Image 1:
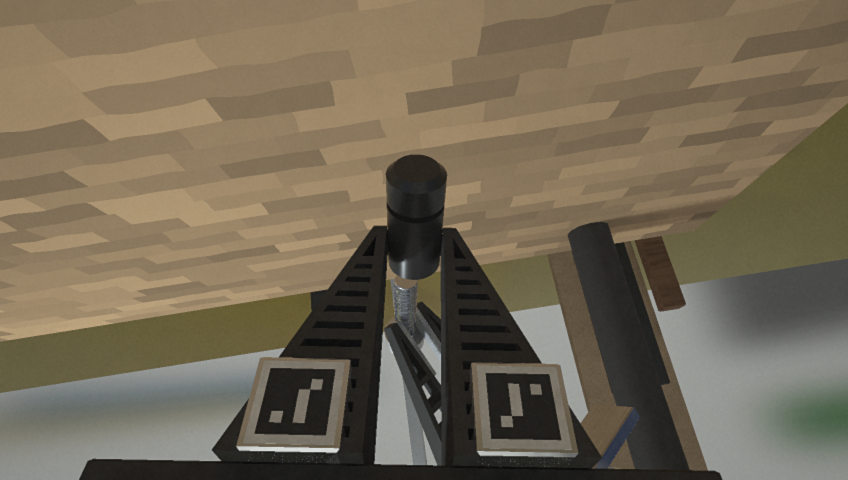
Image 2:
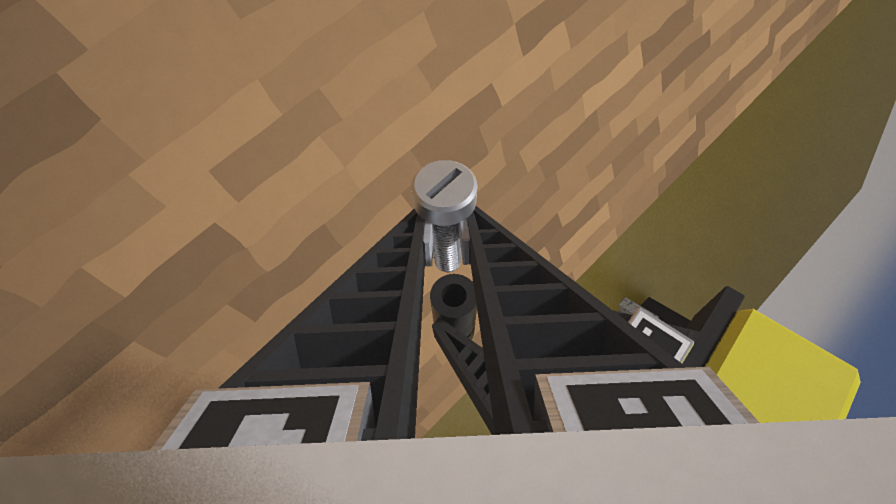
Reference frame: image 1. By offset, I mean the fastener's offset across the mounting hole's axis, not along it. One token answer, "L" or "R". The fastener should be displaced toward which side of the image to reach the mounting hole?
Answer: R

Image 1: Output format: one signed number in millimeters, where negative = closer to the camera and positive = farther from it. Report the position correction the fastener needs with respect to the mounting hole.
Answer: -4.3

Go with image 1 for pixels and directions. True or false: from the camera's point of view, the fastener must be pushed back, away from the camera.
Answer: False

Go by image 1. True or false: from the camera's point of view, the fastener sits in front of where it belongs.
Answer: False
